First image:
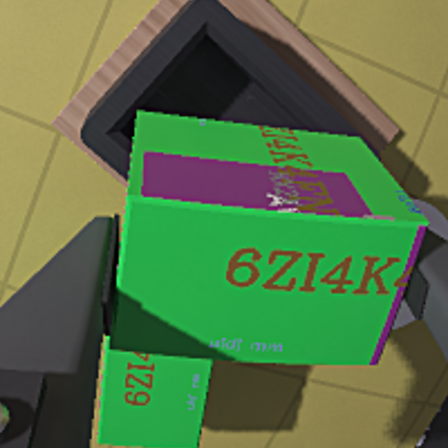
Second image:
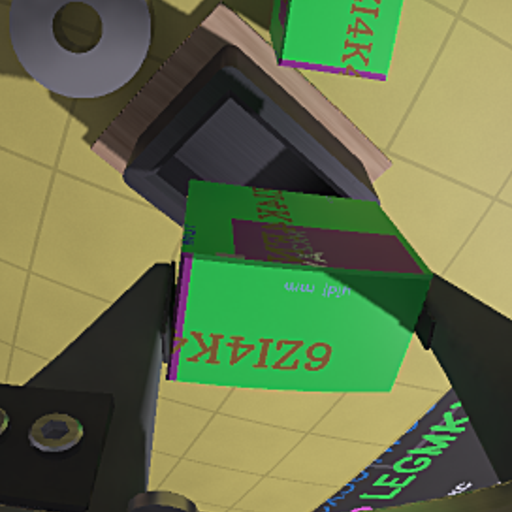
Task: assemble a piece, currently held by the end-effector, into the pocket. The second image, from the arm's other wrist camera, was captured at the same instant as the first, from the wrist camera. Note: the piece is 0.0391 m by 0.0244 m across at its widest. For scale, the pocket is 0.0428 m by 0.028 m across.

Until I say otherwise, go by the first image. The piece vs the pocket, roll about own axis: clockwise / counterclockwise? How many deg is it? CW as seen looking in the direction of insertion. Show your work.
Across its leading end, its midline runs from (132, 175) to (339, 197)
Matched to the pocket, that would run from (159, 120) to (309, 246)
So it's rolled about 34° counterclockwise
=> 34° counterclockwise

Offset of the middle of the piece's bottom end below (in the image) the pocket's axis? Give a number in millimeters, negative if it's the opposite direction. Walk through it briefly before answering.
Leading end at (239, 187), pocket at (237, 149)
Gap along the axis ≈ 24.3 mm
Pushed straight in, it lands at (219, 157)
Its miss has a component of 7.7 px down in the image
Scale that way ≈ 4.53 px/mm
Offset = 7.7 / 4.53 = 1.7 mm
=> 1.7

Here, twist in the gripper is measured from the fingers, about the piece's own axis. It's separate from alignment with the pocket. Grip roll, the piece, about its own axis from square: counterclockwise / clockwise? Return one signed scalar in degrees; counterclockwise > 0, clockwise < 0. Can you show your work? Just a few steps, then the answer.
Across its leading end, its midline runs from (132, 175) to (339, 197)
Square in the fingers, that would run from (131, 188) to (342, 184)
So it's rolled about 8° clockwise
=> -8

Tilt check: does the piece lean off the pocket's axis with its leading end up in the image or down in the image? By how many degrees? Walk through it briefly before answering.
Leading end at (239, 187)
30 mm back along its center line: (264, 283)
If it were straight, that would be at (278, 249)
The difference has a component of 34.7 px down in the image
At about 6.88 px/mm, that's 34.7 / 6.88 = 5.0 mm
Its tail end leans asin(5.0 / 30) = 10° that way, so its leading end points up in the image
=> 10° up
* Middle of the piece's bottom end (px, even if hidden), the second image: (275, 243)
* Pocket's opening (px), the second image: (254, 193)
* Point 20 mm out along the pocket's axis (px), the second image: (256, 238)
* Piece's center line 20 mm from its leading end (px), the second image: (288, 293)
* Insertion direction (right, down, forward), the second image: [0.04, -0.41, 0.91]
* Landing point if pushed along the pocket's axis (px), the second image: (269, 187)
